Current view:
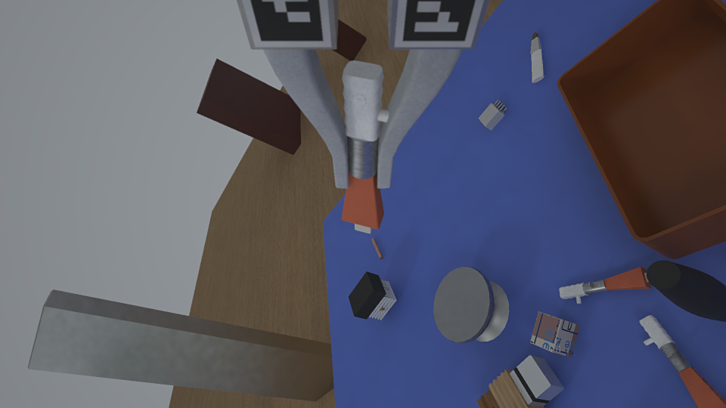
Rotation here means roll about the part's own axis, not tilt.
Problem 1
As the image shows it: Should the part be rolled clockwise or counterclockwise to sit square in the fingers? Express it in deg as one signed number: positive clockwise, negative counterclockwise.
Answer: -17

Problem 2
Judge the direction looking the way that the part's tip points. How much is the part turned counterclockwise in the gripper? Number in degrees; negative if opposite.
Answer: -17

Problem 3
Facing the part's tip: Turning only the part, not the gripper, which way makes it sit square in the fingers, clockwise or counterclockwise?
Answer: clockwise

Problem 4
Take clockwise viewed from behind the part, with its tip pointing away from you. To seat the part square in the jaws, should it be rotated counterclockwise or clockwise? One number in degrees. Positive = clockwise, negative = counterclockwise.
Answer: -17
